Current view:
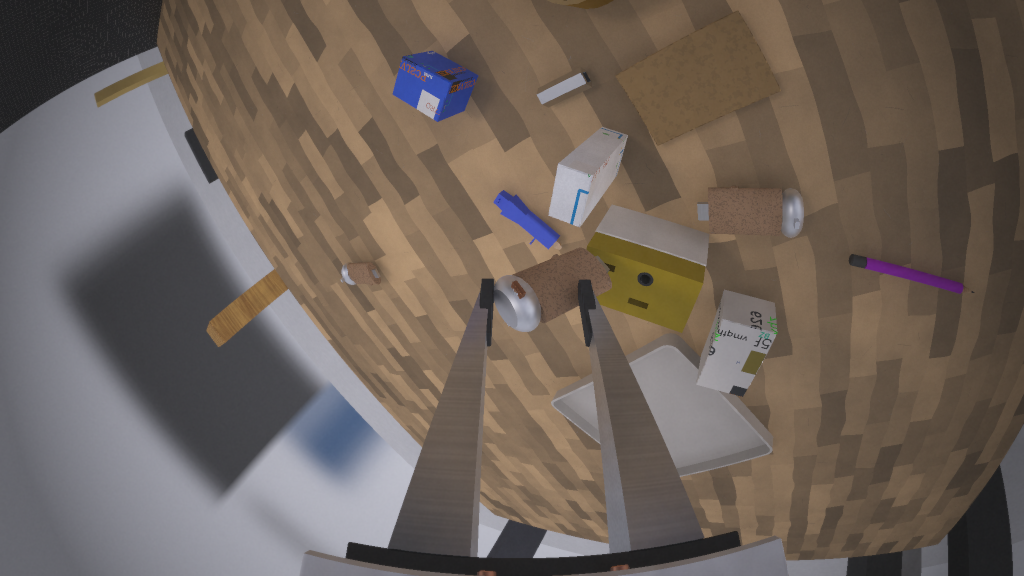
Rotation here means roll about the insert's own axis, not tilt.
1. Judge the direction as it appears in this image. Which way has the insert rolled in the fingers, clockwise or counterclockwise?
Clockwise
